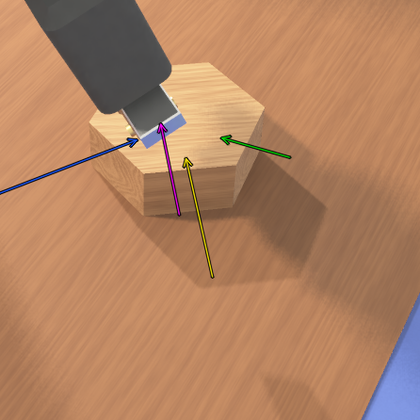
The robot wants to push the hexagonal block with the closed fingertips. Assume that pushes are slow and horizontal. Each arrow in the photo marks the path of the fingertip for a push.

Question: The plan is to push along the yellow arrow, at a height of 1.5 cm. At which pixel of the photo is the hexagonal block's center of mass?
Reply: [177, 136]

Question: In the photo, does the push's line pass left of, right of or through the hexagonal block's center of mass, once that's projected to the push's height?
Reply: Through it

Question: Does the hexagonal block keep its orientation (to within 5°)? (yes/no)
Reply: yes
